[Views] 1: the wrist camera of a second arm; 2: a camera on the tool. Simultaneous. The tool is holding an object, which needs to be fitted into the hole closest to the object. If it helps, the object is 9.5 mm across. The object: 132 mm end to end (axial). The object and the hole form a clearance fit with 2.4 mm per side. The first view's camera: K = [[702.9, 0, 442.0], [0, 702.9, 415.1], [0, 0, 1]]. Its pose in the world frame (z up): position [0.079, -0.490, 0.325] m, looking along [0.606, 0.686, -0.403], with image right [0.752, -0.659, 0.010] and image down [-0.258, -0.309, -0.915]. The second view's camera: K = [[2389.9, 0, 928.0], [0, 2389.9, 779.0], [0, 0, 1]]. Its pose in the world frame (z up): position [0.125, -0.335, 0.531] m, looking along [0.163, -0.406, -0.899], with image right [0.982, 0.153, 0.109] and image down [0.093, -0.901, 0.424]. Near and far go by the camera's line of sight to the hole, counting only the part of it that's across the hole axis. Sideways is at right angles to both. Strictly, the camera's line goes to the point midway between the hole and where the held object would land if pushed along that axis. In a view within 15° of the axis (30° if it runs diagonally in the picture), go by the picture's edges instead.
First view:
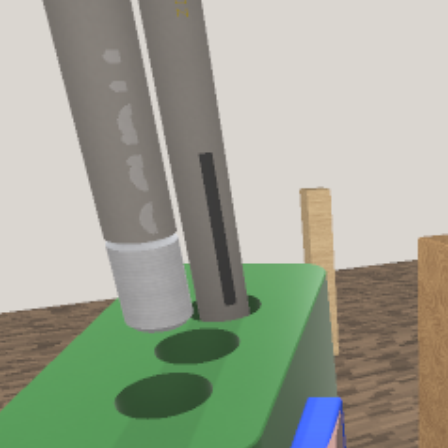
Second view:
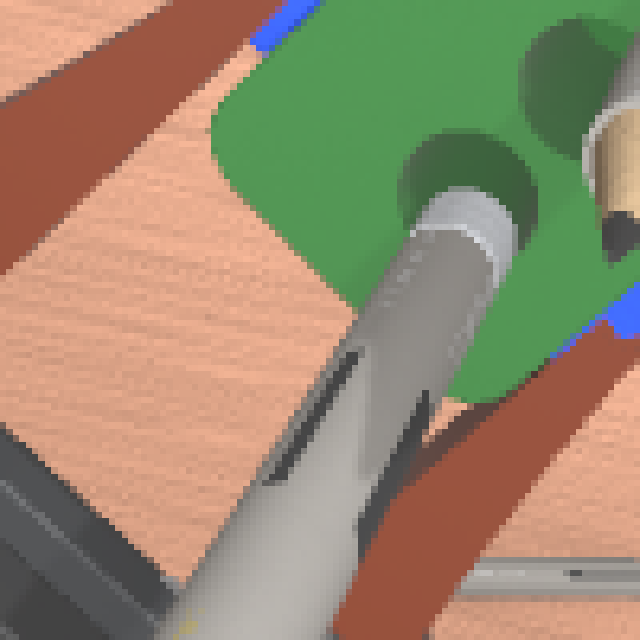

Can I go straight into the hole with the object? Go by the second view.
Yes. It's lined up and straight, so slide it straight in.

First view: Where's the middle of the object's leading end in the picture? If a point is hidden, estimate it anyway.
[160, 322]

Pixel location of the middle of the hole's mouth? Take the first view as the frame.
[164, 394]

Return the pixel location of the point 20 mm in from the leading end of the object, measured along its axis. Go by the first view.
[129, 182]

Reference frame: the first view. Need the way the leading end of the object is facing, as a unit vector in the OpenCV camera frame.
[0.00, 0.85, 0.52]

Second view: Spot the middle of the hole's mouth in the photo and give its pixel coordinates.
[468, 200]

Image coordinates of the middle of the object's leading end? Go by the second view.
[469, 233]

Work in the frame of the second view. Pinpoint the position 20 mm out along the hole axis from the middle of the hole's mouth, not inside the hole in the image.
[431, 261]

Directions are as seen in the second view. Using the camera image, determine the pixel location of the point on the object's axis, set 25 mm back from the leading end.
[421, 318]

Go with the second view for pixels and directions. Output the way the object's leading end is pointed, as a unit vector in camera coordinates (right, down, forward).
[0.00, -0.50, 0.87]

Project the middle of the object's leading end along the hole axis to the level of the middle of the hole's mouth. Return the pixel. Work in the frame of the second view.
[488, 200]

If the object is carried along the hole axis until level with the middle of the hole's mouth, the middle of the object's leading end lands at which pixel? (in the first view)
[176, 389]

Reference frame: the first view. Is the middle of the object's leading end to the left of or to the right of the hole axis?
right

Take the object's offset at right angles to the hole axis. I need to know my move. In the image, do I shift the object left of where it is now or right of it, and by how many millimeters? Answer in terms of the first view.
Left of it, 2 mm
